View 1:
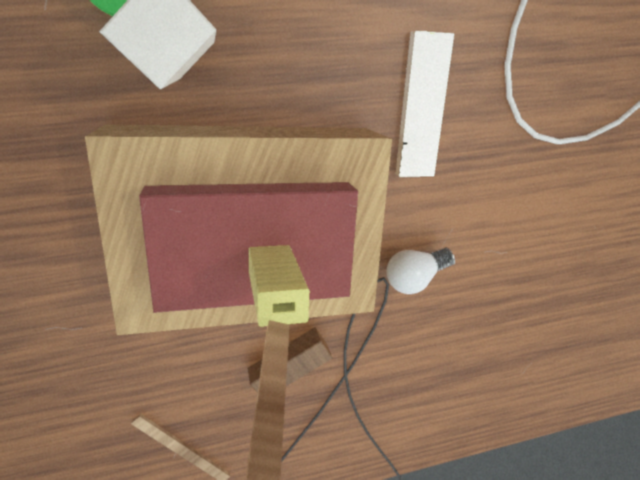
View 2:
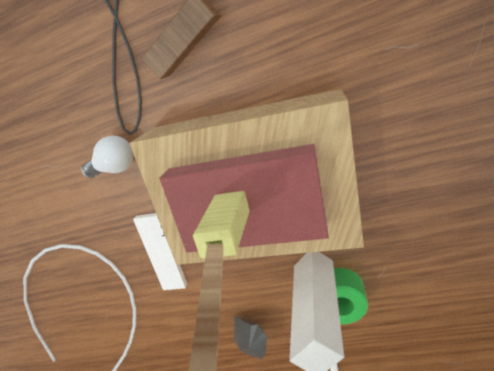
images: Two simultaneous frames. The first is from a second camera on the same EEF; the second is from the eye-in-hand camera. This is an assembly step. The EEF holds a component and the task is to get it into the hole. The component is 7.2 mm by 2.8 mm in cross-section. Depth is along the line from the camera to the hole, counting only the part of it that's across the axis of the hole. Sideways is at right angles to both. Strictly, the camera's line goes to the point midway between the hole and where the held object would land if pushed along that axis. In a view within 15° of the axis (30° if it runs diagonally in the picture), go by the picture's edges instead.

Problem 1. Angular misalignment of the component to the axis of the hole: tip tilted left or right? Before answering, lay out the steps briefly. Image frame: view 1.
Tip at (278, 325)
50 mm back along its center line: (266, 447)
If it were straight, that would be at (308, 443)
The difference has a component of 42.3 px left
At about 4.36 px/mm, that's 42.3 / 4.36 = 9.7 mm
Its tail end leans asin(9.7 / 50) = 11° that way, so its tip points right
=> Right
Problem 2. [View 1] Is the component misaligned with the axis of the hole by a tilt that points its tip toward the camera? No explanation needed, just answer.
No
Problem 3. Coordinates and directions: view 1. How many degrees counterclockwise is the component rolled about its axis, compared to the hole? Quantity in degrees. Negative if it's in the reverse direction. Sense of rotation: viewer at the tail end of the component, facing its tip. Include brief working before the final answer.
Across its tip, its midline runs from (268, 323) to (288, 327)
Matched to the hole, that would run from (267, 325) to (288, 325)
So it's rolled about 13° clockwise
=> -13
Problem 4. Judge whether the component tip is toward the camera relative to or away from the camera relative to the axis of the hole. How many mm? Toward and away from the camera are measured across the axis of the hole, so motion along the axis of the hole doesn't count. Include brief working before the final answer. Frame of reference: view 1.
View 1: tip at (278, 325), hole at (283, 307)
View 2: tip at (215, 246), hole at (214, 244)
Let g be the gap along the axis, d the offset away from view 1's camera, and s the offset to the right in view 1
s ≈ -3.4 mm
In view 1 it looks 5.1 mm out along the axis: 0.54 g + 0.84 d + 0.02 s = 5.1
In view 2 it looks 0.7 mm out along the axis: 0.62 g - 0.52 d + 0.58 s = 0.7
Solving: g = 6.2 mm, d = 2.2 mm
=> Away, 2.2 mm
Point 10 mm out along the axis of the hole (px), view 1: (288, 323)
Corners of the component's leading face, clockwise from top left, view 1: (269, 319), (289, 324), (287, 331), (267, 326)
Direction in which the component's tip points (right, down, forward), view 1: [-0.03, -0.38, 0.92]
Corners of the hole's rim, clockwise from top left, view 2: (205, 242), (221, 240), (223, 247), (207, 248)
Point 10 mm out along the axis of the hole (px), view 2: (208, 258)
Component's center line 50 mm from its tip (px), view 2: (206, 339)
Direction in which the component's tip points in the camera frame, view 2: [-0.03, -0.38, 0.92]
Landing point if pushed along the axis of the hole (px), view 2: (218, 238)
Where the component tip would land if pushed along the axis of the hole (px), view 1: (275, 315)
